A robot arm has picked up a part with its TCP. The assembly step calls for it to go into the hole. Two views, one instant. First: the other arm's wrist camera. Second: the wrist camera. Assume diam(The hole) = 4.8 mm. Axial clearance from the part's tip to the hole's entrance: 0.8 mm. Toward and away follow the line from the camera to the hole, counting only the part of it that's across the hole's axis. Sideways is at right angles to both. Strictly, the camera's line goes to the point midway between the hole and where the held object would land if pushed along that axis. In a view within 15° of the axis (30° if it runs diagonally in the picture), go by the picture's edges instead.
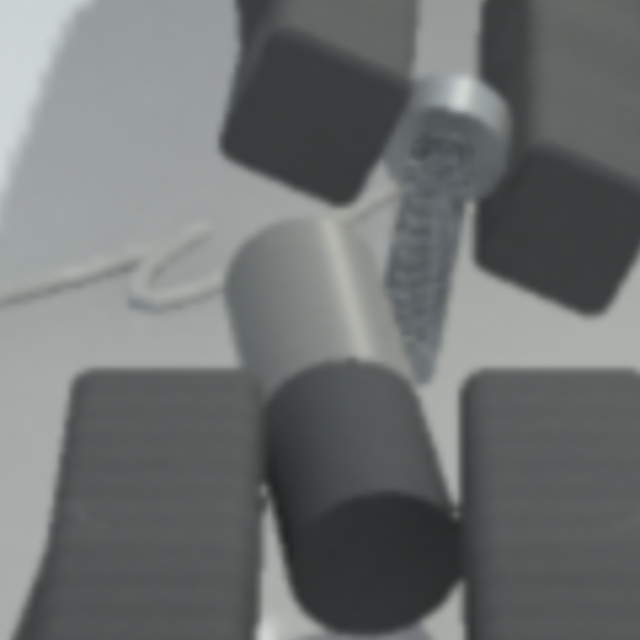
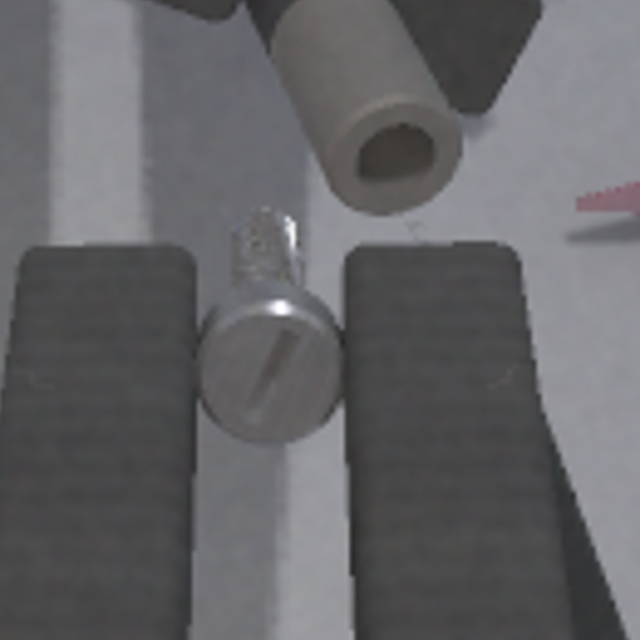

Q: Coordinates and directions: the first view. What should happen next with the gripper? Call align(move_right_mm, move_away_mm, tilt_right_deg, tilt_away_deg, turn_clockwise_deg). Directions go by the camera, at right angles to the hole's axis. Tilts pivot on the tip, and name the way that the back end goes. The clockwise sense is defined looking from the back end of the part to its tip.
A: align(-3.9, -7.8, -20, 6, 0)
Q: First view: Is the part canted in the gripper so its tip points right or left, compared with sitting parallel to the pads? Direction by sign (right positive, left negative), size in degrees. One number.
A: +1
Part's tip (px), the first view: (401, 365)
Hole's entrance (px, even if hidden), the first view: (300, 280)
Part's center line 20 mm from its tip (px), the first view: (448, 132)
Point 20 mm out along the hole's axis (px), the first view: (250, 97)
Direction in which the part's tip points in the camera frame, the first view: [-0.15, 0.61, -0.78]
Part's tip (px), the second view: (265, 238)
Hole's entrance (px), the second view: (396, 159)
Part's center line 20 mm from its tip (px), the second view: (270, 368)
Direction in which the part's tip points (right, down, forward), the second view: [-0.02, -0.23, 0.97]
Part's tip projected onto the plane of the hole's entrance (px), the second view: (262, 230)
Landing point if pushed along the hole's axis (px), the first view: (403, 373)
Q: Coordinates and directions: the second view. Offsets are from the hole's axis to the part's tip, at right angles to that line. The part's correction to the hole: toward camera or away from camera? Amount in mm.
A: Toward camera, 0.6 mm.
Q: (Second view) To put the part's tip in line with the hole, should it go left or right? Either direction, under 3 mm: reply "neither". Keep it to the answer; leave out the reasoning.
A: Right
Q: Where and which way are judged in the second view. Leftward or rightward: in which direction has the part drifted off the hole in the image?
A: Leftward
